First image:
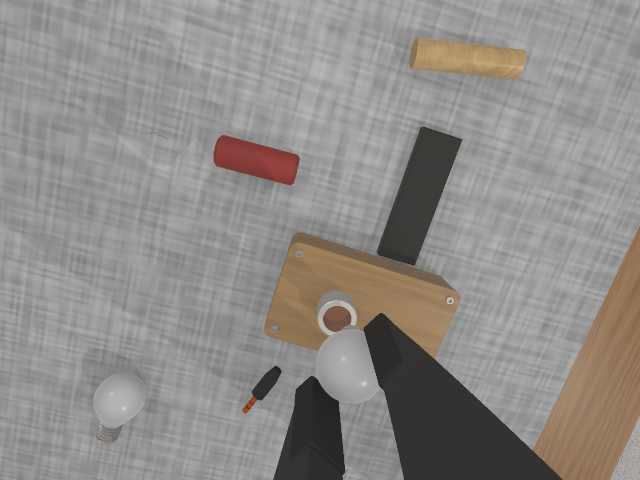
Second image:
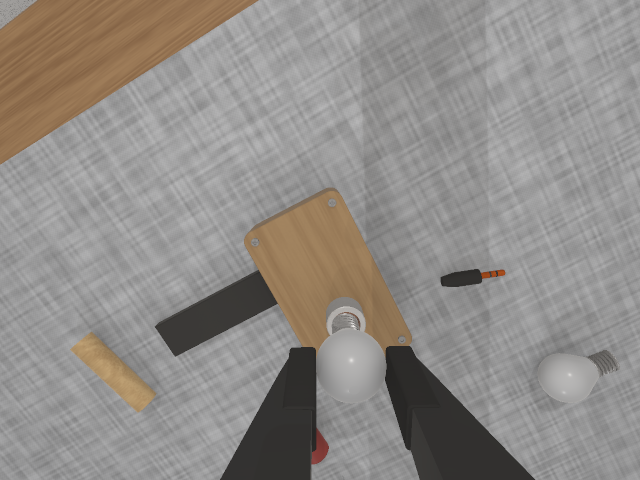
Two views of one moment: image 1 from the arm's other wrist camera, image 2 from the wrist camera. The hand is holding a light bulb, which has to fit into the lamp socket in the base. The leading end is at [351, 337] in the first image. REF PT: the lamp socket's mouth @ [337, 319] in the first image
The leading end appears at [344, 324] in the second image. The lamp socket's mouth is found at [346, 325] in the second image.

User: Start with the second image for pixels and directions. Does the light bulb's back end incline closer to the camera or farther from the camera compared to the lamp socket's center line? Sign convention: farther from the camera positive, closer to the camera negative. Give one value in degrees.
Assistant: 8
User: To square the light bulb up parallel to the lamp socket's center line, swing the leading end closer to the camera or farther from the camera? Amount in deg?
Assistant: Farther, 8 deg
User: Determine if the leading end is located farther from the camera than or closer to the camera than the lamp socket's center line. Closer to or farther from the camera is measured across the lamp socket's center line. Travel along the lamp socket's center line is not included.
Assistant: Closer
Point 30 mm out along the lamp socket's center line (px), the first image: [342, 352]
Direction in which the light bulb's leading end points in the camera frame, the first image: [0.09, -0.13, 0.99]
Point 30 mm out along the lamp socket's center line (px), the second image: [352, 357]
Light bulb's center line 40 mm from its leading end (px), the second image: [354, 389]
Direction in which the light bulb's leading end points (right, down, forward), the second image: [-0.02, -0.35, 0.94]
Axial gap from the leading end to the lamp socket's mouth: 12 mm
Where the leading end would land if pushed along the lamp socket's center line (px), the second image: [342, 313]
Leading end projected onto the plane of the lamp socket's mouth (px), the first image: [348, 325]
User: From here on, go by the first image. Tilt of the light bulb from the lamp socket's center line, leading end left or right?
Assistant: Right
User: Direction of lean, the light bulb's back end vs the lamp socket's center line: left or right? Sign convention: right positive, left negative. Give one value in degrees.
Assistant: -5
